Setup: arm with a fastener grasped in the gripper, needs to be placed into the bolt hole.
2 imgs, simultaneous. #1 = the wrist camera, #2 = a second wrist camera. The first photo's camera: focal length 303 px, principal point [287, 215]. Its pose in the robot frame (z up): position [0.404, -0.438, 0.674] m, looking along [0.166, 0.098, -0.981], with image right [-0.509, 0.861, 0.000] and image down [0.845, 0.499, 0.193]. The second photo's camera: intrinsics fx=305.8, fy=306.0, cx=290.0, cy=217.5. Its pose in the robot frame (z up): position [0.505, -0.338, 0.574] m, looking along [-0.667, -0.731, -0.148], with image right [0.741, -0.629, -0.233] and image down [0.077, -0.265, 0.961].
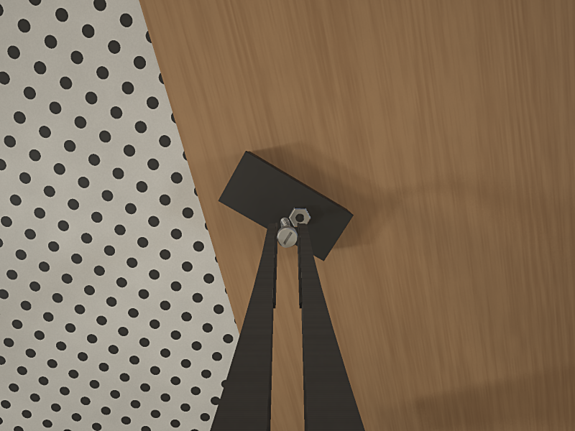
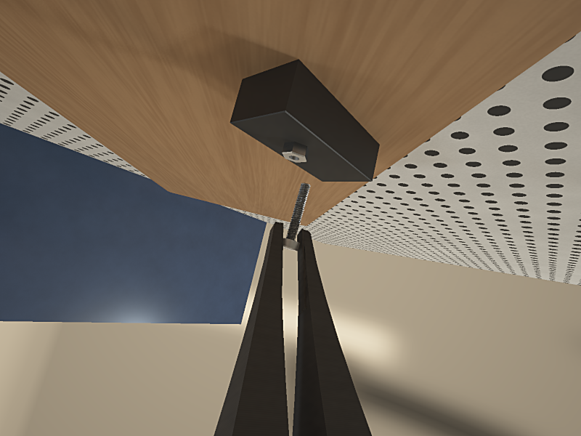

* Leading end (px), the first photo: [284, 221]
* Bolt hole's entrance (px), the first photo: [299, 217]
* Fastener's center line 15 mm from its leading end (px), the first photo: [286, 230]
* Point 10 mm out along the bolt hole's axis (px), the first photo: [300, 222]
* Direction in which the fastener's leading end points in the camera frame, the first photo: [-0.05, -0.21, 0.98]
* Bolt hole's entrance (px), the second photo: [294, 157]
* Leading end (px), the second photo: [305, 184]
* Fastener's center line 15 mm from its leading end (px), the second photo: [295, 221]
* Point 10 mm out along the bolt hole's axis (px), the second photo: [288, 182]
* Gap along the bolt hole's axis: 8.5 mm
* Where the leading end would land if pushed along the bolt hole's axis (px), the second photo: [310, 163]
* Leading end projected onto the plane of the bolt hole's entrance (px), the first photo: [285, 217]
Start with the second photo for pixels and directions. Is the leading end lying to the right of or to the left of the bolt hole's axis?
Right
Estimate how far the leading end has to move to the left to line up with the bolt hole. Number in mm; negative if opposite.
6.8
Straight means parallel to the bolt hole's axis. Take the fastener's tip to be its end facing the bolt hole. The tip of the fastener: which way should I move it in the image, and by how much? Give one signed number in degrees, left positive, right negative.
2°
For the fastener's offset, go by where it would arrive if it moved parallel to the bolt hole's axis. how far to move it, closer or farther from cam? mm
closer, 2.1 mm
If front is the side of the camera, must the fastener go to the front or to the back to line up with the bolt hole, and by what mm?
To the front, 2.1 mm.
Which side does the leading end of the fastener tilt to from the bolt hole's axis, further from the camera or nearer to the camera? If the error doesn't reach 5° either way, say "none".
none
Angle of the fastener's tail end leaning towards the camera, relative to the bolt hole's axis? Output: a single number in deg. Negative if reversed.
2
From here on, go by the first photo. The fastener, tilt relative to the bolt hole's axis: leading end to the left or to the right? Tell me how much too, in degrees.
3° left
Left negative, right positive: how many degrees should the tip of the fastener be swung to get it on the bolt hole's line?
3°
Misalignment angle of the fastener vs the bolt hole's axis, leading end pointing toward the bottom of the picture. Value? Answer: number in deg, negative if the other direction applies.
-1
